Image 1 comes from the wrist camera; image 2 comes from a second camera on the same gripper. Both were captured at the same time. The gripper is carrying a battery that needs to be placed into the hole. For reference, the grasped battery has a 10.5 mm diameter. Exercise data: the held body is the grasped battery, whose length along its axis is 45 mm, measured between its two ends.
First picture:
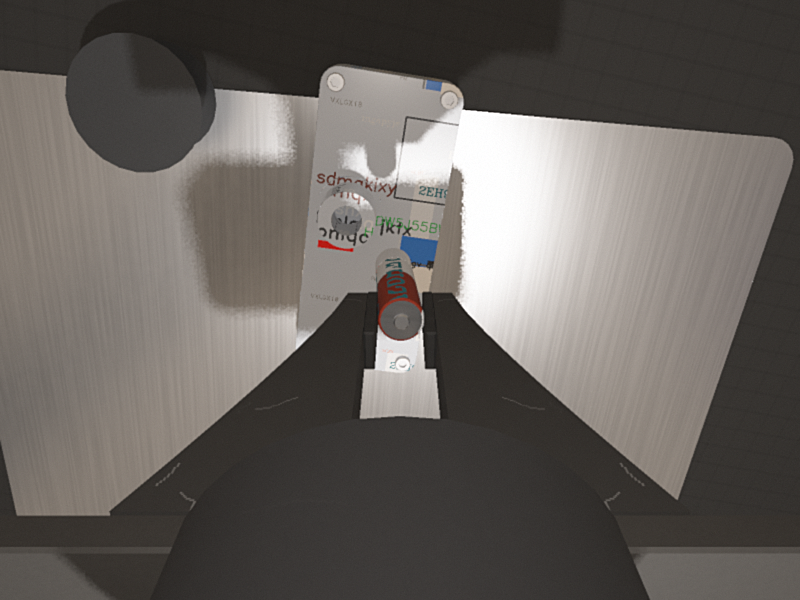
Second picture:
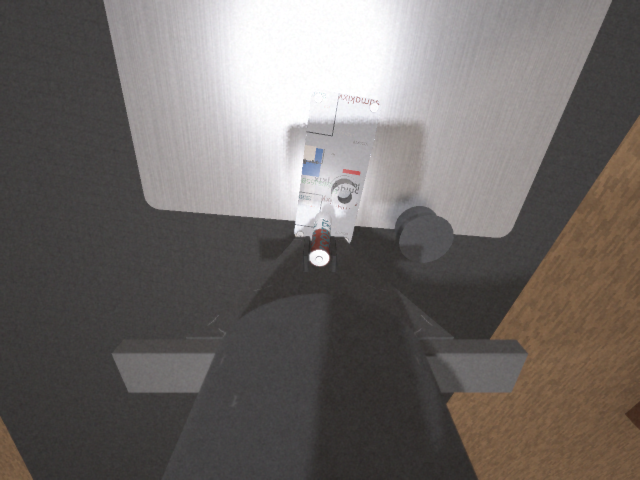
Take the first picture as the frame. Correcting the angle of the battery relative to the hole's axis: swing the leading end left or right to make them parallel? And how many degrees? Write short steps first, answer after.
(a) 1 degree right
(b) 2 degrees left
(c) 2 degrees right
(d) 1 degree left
Leading end at (393, 264)
30 mm back along its center line: (398, 299)
If it were straight, that would be at (393, 307)
The difference has a component of 3.6 px right
At about 4.02 px/mm, that's 3.6 / 4.02 = 0.9 mm
Its tail end leans asin(0.9 / 30) = 2° that way, so its leading end points left
So: c
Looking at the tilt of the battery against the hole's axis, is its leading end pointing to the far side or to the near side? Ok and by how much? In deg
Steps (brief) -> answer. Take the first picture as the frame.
Leading end at (393, 264)
30 mm back along its center line: (398, 299)
If it were straight, that would be at (393, 307)
The difference has a component of 8.2 px to the near side
At about 3.68 px/mm, that's 8.2 / 3.68 = 2.2 mm
Its tail end leans asin(2.2 / 30) = 4° that way, so its leading end points to the far side
So: 4 degrees to the far side
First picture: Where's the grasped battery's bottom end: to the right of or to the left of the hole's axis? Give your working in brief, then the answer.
Leading end at (393, 264), hole at (346, 220)
Gap along the axis ≈ 44.7 mm
Pushed straight in, it lands at (392, 221)
Its miss has a component of 45.8 px right
Scale that way ≈ 2.78 px/mm
Offset = 45.8 / 2.78 = 16.5 mm
So: Right
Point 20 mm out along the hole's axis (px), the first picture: (342, 238)
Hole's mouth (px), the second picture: (344, 196)
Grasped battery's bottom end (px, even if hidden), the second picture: (323, 218)
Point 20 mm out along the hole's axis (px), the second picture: (346, 205)
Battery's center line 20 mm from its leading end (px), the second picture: (321, 234)
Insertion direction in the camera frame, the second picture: [0.01, -0.45, 0.89]
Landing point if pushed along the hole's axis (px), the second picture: (323, 196)
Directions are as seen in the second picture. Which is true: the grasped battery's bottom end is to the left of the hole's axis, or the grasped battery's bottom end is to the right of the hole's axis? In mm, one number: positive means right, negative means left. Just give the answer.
-16.5
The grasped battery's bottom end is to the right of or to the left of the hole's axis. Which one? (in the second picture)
Left
